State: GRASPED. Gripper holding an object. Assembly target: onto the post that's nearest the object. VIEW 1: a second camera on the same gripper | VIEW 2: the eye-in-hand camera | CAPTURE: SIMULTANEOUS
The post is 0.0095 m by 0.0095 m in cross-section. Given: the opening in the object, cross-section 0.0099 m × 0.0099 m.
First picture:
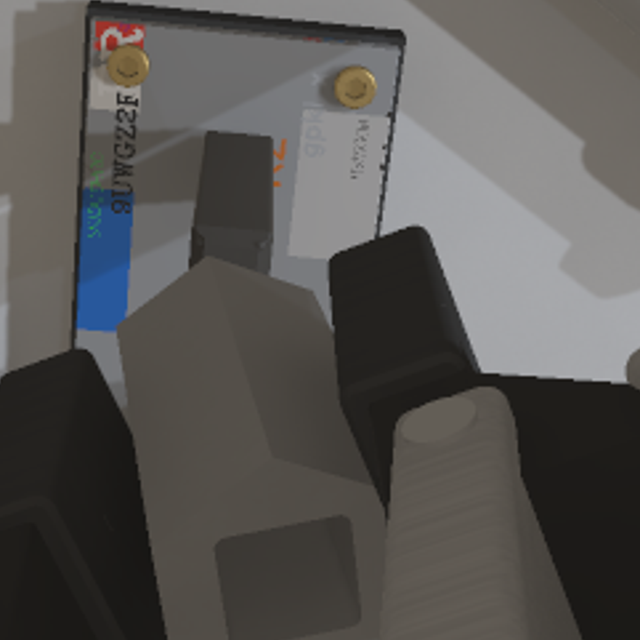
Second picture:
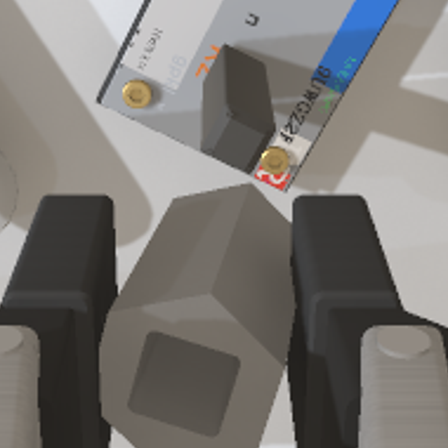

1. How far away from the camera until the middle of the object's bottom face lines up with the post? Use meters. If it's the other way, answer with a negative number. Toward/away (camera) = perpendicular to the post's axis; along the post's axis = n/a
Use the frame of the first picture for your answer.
+0.004
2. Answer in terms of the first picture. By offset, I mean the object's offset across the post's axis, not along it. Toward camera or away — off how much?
4 mm toward the camera.
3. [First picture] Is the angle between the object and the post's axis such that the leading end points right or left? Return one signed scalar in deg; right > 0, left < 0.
-10
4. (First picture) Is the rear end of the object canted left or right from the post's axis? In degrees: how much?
10 degrees right
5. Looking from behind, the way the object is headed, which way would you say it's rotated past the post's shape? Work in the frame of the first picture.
Counterclockwise.
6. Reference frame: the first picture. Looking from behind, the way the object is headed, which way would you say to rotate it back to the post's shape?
Clockwise.
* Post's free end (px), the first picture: (229, 271)
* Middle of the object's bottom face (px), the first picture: (222, 357)
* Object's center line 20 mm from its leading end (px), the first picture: (255, 469)
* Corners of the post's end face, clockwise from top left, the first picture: (197, 237), (266, 243), (259, 305), (192, 299)
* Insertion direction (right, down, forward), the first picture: [0.00, -0.39, 0.92]
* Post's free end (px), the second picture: (238, 142)
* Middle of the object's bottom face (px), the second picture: (229, 253)
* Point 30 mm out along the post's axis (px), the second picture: (244, 221)
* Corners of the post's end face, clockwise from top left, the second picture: (228, 111), (271, 133), (248, 173), (206, 152)
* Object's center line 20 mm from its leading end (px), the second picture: (206, 318)
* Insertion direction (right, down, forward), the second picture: [0.00, -0.39, 0.92]
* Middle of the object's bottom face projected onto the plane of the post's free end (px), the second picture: (226, 166)
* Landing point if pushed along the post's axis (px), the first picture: (231, 235)
